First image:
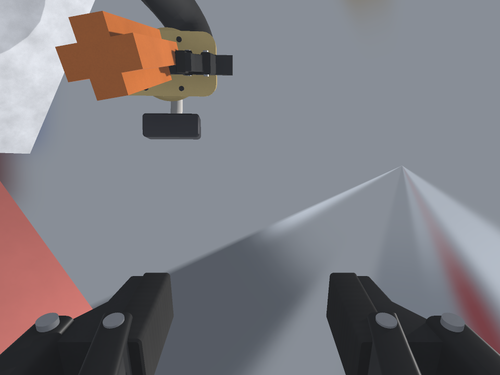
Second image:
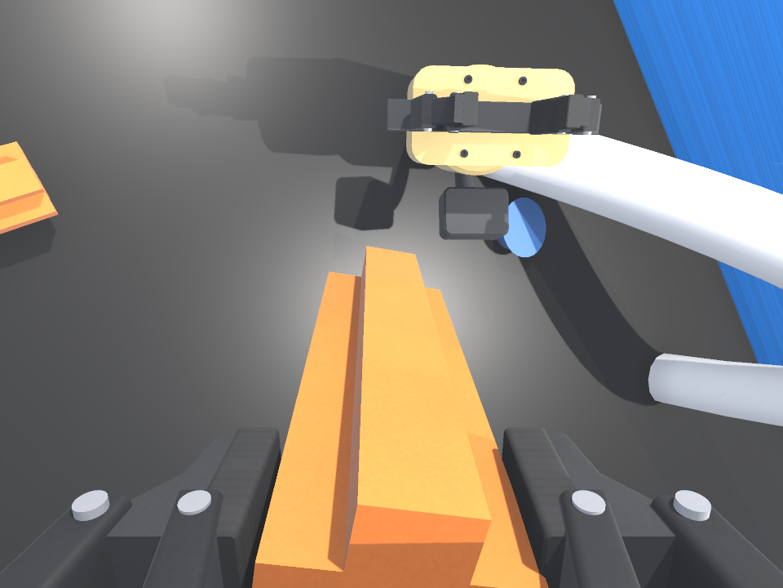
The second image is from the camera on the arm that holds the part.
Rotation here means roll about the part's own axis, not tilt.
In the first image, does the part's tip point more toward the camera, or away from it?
Toward
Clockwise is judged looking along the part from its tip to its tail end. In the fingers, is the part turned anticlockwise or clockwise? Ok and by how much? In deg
Anticlockwise, 11°
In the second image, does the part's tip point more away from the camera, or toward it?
Away
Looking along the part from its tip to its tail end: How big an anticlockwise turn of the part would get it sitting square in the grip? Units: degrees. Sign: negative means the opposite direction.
-11
